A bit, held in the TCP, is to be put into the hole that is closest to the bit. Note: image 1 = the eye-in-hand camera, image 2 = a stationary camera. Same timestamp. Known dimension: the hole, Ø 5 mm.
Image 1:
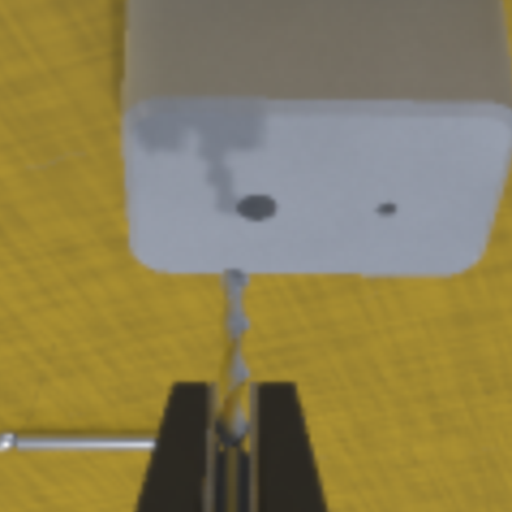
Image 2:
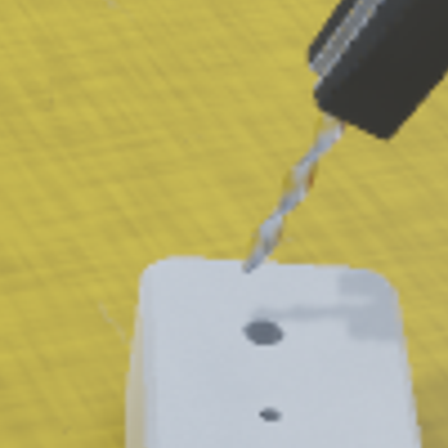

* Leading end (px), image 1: (236, 275)
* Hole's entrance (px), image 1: (257, 207)
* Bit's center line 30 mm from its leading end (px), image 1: (233, 447)
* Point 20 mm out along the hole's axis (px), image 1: (259, 347)
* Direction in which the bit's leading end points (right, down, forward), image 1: [0.00, -0.67, 0.74]
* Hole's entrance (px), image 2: (263, 332)
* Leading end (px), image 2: (248, 266)
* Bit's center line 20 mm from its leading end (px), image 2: (324, 136)
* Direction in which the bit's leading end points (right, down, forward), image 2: [-0.30, 0.72, 0.63]
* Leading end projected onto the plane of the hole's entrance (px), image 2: (240, 319)
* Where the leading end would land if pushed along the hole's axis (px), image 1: (235, 221)
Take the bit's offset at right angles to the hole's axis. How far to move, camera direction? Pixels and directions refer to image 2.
2.1 mm toward the camera.
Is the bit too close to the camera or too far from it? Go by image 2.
Too far
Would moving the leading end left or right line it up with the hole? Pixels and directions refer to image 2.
Right
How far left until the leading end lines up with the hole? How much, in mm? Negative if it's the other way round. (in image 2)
-3.0
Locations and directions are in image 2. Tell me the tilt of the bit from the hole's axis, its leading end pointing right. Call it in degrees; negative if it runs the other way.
-18
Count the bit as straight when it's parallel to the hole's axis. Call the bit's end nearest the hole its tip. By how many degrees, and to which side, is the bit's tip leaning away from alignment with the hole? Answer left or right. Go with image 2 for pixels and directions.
18 degrees, left
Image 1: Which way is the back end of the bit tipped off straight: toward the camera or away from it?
The back end is tipped toward the camera.
